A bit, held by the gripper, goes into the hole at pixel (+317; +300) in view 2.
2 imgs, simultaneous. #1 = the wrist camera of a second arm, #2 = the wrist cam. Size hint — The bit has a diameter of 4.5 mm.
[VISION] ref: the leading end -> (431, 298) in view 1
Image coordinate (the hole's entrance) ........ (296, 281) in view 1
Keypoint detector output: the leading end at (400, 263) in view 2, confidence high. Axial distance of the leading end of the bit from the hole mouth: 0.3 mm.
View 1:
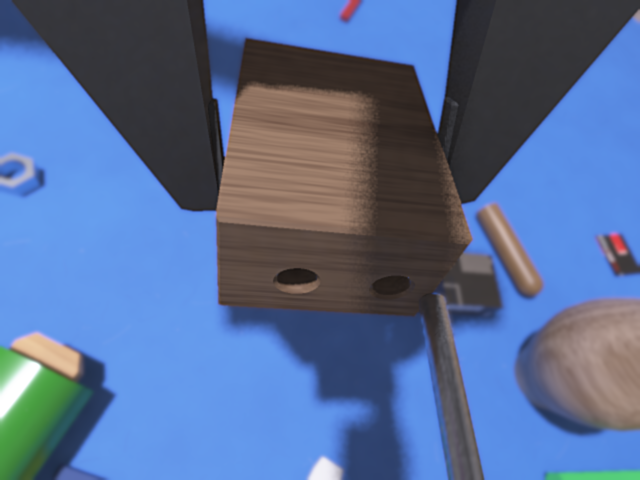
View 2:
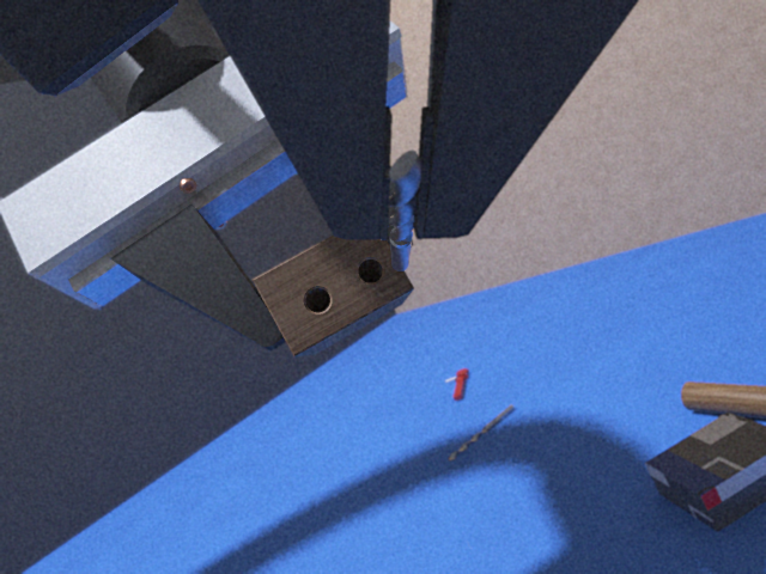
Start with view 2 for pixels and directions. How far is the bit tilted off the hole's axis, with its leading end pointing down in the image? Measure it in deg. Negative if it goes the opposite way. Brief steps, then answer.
Leading end at (400, 263)
50 mm back along its center line: (401, 208)
If it were straight, that would be at (420, 206)
The difference has a component of 1.4 px down in the image
At about 6.35 px/mm, that's 1.4 / 6.35 = 0.2 mm
Its back end leans asin(0.2 / 50) = 0° that way
Answer: 0
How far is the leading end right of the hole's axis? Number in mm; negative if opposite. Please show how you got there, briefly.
Leading end at (400, 263), hole at (317, 300)
Gap along the axis ≈ 0.3 mm
Pushed straight in, it lands at (400, 263)
Its miss has a component of 82.0 px right
Scale that way ≈ 3.96 px/mm
Offset = 82.0 / 3.96 = 20.7 mm
Answer: 20.7
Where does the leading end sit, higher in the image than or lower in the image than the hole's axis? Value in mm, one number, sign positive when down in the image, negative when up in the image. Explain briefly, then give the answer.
Leading end at (400, 263), hole at (317, 300)
Gap along the axis ≈ 0.3 mm
Pushed straight in, it lands at (400, 263)
Its miss has a component of 37.0 px up in the image
Scale that way ≈ 3.91 px/mm
Offset = 37.0 / 3.91 = 9.5 mm
Answer: -9.5
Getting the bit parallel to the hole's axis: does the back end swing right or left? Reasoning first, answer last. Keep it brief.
Leading end at (400, 263)
50 mm back along its center line: (401, 208)
If it were straight, that would be at (420, 206)
The difference has a component of 18.3 px left
At about 6.53 px/mm, that's 18.3 / 6.53 = 2.8 mm
Its back end leans asin(2.8 / 50) = 3° that way, so its leading end points right
Answer: Right
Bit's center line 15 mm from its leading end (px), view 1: (448, 389)
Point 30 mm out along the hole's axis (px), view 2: (301, 284)
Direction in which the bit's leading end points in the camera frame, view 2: [0.03, 0.12, 0.99]
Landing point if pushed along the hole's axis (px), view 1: (431, 297)
